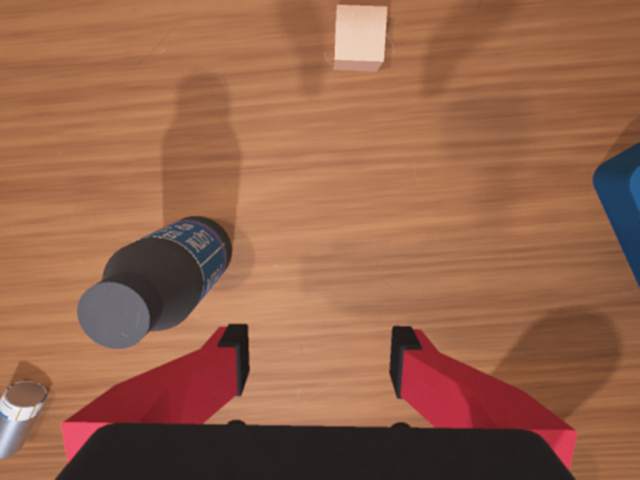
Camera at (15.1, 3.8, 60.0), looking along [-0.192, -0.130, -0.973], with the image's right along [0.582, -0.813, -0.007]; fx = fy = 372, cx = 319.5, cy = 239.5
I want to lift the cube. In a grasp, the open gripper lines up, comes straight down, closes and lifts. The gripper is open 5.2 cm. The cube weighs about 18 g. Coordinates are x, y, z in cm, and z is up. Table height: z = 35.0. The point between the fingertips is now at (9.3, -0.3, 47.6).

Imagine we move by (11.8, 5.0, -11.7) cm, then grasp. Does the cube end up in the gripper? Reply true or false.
true

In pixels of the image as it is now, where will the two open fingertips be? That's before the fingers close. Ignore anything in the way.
(324, 58) and (411, 59)

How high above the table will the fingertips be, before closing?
0.9 cm
